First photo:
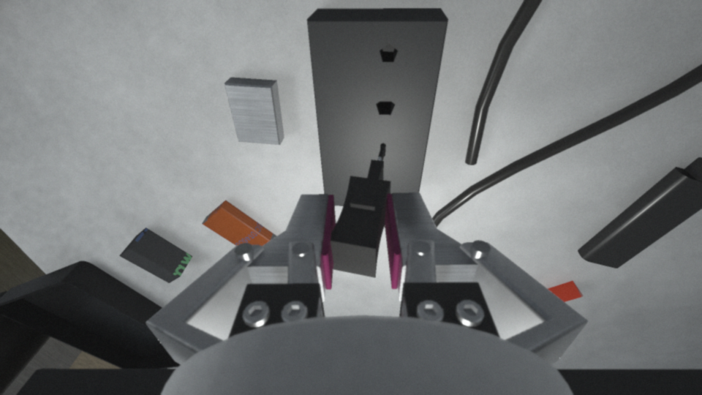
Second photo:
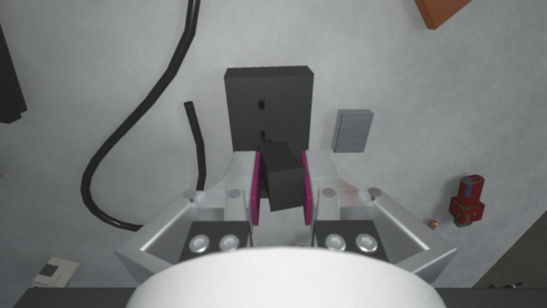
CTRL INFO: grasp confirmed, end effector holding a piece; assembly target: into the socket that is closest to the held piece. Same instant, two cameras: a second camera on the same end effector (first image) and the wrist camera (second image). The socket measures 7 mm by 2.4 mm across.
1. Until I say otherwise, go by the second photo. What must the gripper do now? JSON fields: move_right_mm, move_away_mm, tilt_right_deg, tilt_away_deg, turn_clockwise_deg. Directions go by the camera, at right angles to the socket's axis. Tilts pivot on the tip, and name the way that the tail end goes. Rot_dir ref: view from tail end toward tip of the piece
{"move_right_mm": 0.1, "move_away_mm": -1.5, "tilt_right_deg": -9, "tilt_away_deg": 7, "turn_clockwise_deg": 1}
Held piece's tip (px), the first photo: (383, 149)
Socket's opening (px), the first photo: (382, 150)
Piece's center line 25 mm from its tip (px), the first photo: (371, 191)
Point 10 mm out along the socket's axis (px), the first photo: (382, 163)
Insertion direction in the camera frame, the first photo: [0.10, -0.65, 0.75]
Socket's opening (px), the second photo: (262, 136)
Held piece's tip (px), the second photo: (263, 139)
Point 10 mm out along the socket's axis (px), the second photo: (263, 144)
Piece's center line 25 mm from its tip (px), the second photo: (271, 157)
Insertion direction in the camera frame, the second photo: [-0.07, -0.53, 0.84]
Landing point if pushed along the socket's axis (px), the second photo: (262, 138)
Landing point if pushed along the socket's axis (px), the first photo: (383, 147)
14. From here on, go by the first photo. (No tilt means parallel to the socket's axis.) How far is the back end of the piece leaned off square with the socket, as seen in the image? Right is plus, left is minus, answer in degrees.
-8.6°
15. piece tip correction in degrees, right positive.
-8.6
